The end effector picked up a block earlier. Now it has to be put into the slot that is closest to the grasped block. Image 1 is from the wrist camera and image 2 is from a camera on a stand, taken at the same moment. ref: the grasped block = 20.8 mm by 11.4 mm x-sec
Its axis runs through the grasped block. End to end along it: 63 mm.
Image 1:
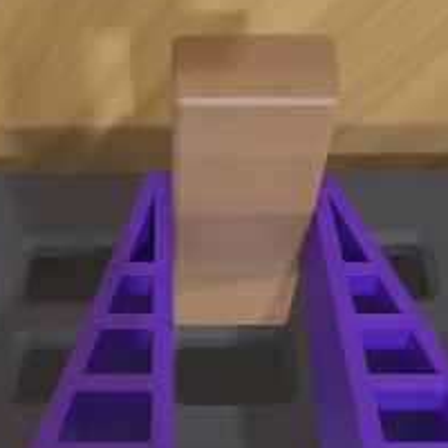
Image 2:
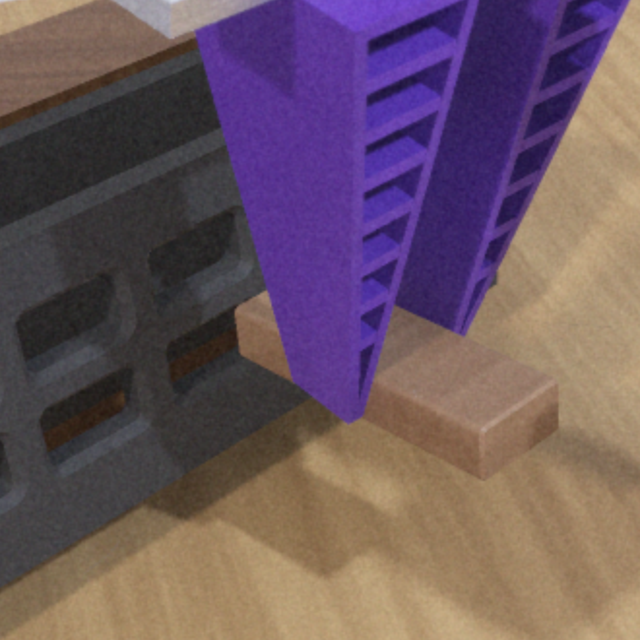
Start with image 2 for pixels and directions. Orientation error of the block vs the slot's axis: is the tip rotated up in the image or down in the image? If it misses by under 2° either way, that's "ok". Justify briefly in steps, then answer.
Tip at (275, 310)
50 mm back along its center line: (465, 402)
If it were straight, that would be at (465, 396)
The difference has a component of 5.3 px down in the image
At about 5.64 px/mm, that's 5.3 / 5.64 = 0.9 mm
Its rear end leans asin(0.9 / 50) = 1° that way, so its tip points up in the image
Answer: ok
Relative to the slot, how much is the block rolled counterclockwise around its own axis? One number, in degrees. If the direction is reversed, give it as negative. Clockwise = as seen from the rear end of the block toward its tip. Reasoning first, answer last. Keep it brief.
Across its tip, its midline runs from (273, 287) to (278, 332)
Matched to the slot, that would run from (272, 287) to (278, 332)
So it's rolled about 0°
Answer: 0
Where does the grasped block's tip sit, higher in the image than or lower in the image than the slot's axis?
Lower
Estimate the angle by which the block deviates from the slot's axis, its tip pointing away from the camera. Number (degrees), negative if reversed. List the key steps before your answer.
If it were straight, the block would be seen about 47° from end-on
It's seen about 48° from end-on
Its rear end leans 48 - 47 = 1° away from the camera, so its tip points toward the camera
Answer: -1
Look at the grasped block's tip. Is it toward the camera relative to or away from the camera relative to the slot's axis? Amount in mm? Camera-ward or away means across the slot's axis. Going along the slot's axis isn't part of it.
4.5 mm away
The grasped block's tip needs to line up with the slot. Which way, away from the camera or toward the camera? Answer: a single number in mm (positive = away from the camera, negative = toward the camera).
-4.5
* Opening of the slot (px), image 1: (230, 364)
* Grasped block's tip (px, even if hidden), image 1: (227, 298)
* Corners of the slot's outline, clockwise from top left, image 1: (173, 334), (284, 333), (289, 394), (174, 395)
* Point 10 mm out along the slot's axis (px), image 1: (233, 344)
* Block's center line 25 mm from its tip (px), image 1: (236, 226)
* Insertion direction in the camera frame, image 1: [0.00, 0.50, 0.87]
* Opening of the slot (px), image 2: (202, 261)
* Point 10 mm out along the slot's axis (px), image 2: (235, 276)
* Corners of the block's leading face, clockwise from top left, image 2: (234, 308), (309, 268), (314, 312), (240, 353)
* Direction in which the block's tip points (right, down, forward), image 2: [-0.75, -0.36, 0.56]
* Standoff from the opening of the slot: 19.3 mm
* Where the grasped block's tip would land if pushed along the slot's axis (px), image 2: (211, 280)
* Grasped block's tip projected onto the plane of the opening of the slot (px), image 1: (222, 340)
